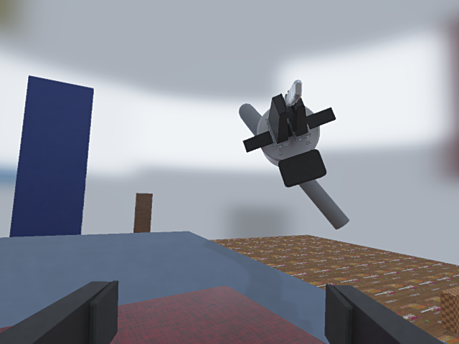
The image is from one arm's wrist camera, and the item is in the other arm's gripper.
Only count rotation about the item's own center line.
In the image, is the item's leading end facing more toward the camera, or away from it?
Toward
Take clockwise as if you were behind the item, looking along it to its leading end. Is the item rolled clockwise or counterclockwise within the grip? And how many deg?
Counterclockwise, 20.7 deg
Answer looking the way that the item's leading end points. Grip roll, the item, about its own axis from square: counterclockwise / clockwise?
Counterclockwise
